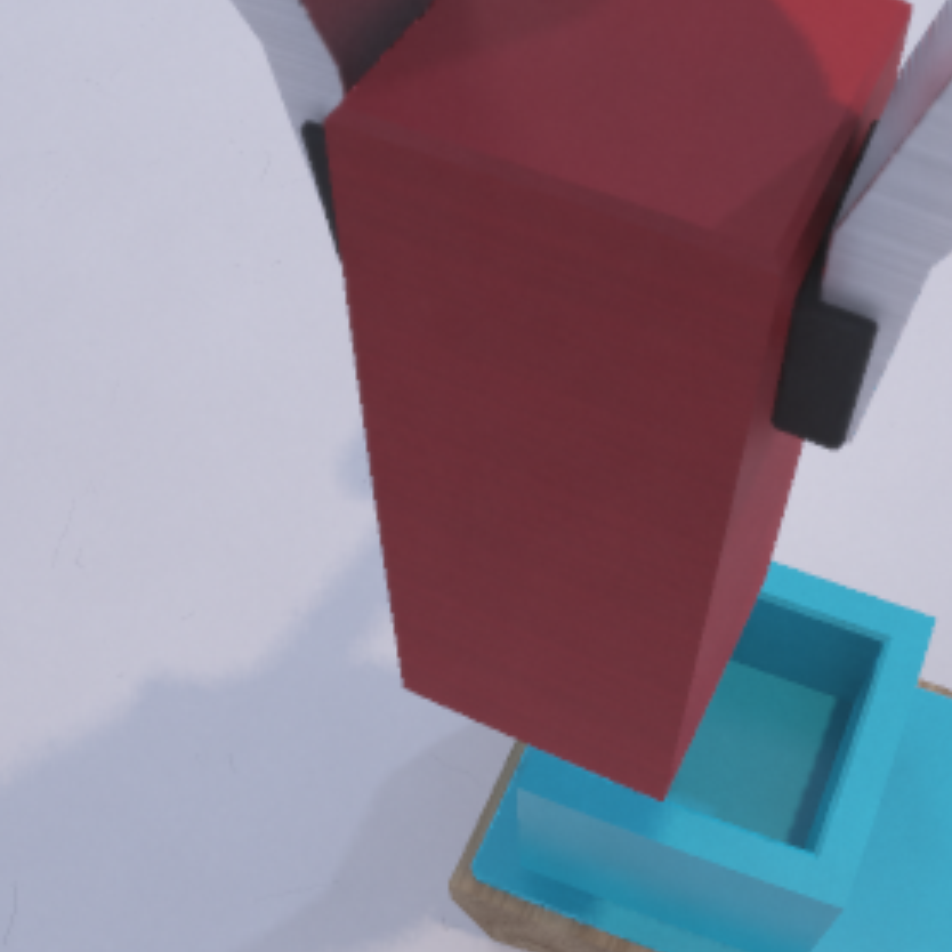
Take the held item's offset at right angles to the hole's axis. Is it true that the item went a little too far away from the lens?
No

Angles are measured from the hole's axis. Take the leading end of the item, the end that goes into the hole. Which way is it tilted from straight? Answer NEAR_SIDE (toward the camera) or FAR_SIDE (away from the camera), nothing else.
NEAR_SIDE

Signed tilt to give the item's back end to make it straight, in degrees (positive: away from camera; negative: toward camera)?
-2.9°

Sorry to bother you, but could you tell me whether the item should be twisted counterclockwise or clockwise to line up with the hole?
Counterclockwise

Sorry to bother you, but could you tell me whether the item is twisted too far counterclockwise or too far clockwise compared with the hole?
Clockwise

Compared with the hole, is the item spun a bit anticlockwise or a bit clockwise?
clockwise

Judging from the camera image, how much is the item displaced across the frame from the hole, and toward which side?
24.0 mm toward the left

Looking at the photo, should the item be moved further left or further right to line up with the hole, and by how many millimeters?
Further right, 24.0 mm

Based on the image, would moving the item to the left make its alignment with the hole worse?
Yes
